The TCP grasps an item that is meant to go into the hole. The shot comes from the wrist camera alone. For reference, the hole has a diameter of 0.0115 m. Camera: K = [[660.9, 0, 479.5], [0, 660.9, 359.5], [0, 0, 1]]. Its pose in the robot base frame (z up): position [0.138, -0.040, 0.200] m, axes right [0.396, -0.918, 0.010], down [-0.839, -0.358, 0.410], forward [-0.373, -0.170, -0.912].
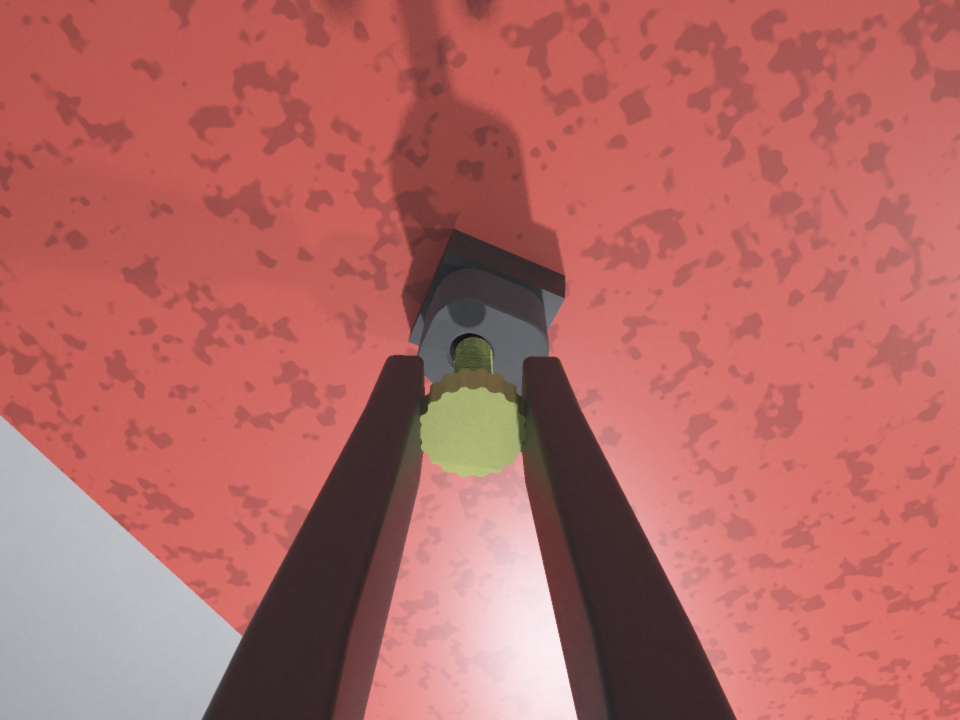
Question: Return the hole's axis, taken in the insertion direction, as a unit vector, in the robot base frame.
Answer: [0.11, 0.00, -0.99]
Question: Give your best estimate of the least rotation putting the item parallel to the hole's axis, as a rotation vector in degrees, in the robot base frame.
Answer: [-2, -2, 0]
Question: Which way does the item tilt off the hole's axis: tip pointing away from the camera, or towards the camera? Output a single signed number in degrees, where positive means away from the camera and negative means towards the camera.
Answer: 1.0
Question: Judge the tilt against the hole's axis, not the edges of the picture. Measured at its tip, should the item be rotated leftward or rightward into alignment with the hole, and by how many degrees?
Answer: Rightward, 2.1°
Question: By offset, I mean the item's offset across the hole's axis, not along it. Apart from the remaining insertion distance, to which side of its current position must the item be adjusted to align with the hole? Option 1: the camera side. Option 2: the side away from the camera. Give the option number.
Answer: 2
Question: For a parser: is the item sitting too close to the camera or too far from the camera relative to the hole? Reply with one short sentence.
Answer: It is too close to the camera.
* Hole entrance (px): (469, 353)
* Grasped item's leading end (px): (473, 352)
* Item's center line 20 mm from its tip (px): (473, 392)
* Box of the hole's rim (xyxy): [449, 334, 490, 370]
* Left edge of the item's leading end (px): (455, 351)
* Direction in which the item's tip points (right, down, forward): [0.00, -0.49, 0.87]
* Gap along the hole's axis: 6.8 mm
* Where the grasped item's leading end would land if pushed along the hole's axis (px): (474, 340)
